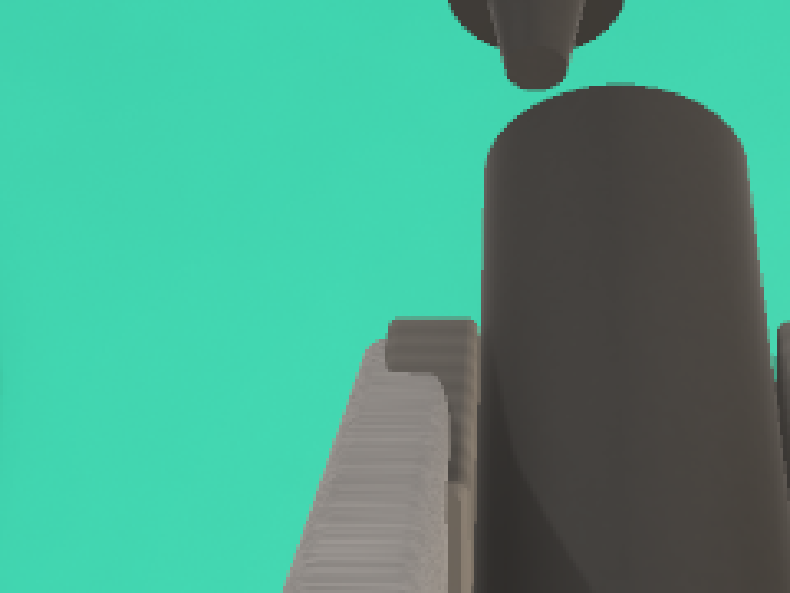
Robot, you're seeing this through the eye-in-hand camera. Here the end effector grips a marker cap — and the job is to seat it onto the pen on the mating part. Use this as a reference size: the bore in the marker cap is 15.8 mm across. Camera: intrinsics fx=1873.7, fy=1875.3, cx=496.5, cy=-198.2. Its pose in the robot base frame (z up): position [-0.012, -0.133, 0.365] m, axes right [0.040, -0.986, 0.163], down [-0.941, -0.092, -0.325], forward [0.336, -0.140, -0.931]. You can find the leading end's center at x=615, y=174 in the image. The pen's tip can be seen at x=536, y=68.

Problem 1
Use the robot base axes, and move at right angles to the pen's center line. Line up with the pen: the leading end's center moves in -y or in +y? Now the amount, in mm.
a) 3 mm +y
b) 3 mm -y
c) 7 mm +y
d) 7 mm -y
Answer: c
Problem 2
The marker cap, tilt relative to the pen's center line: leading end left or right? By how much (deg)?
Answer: 0 degrees
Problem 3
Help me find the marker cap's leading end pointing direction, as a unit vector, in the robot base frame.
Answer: [0.83, -0.07, -0.55]
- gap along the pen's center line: 1 mm
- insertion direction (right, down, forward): [0.02, -0.60, 0.80]
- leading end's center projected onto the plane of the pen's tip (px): x=615, y=160
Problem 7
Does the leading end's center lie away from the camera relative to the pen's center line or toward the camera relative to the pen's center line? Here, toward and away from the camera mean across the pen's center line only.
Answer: away
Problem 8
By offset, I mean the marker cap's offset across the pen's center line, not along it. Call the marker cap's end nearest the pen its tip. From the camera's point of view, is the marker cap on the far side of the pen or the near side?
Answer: The far side
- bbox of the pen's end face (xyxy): [504, 45, 567, 91]
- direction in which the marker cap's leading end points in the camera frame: [0.01, -0.60, 0.80]
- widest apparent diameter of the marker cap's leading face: 264 px
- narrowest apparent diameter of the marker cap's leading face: 179 px
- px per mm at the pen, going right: 13.9
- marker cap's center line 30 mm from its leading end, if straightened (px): x=631, y=544
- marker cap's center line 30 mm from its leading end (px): x=633, y=544
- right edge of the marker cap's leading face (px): x=747, y=172
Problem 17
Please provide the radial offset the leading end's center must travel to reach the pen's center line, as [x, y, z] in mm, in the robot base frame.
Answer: [5.1, 7.5, 6.8]
